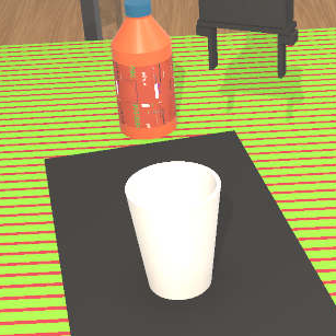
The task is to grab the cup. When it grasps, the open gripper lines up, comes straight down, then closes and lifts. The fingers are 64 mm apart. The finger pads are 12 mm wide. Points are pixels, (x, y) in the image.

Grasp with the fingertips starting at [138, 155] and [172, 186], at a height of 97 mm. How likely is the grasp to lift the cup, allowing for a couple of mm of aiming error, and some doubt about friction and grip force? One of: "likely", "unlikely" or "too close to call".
too close to call
